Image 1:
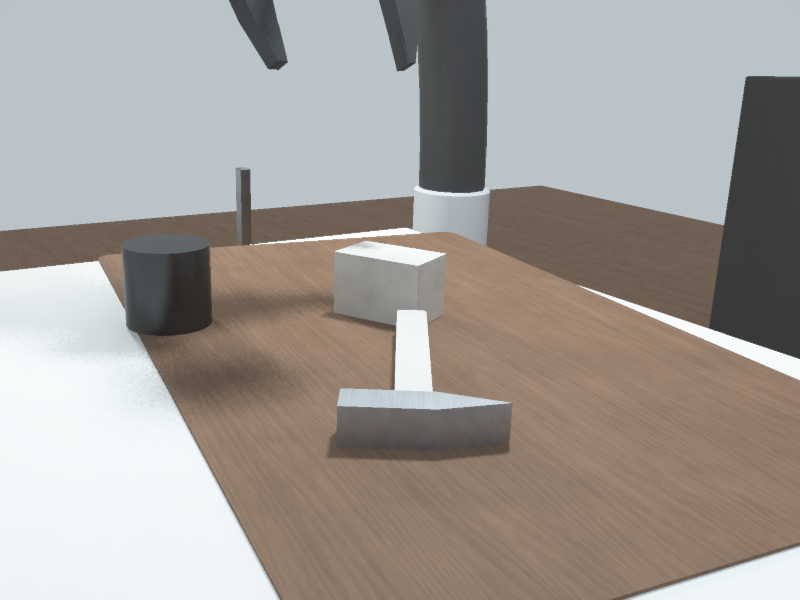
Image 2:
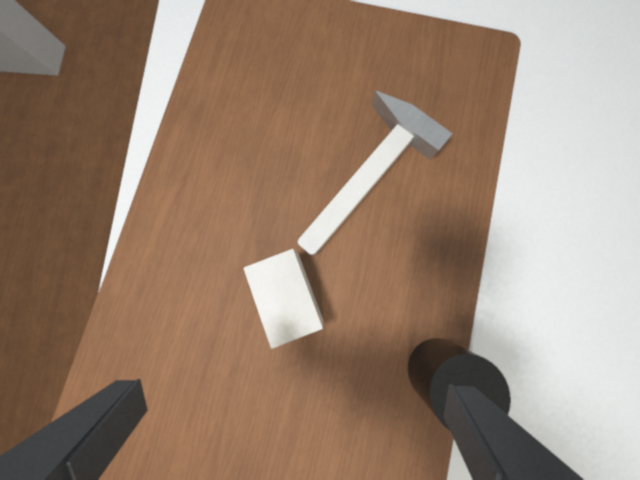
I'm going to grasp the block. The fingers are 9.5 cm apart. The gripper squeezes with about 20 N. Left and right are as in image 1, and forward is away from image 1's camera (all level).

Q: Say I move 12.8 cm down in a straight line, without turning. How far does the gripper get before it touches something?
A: All the way
